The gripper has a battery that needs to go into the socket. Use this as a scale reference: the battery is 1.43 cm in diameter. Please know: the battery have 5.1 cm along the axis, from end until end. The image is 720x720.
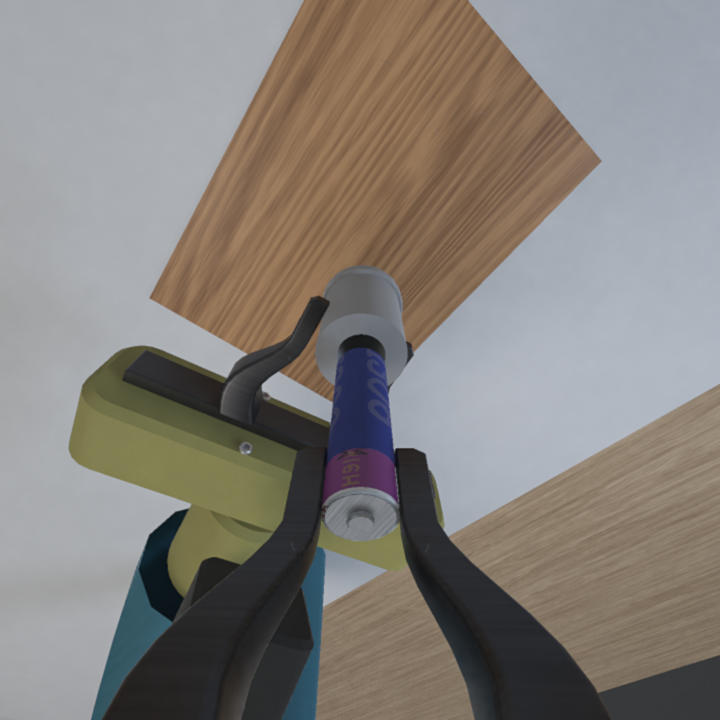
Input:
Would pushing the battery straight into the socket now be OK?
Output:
Yes. It's lined up and straight, so guide it straight in.
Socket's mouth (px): [361, 355]
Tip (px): [361, 368]
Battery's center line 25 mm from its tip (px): [360, 425]
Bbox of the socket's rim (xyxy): [337, 334, 385, 375]
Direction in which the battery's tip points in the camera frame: [0.00, -0.52, 0.85]
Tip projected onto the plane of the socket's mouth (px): [361, 355]
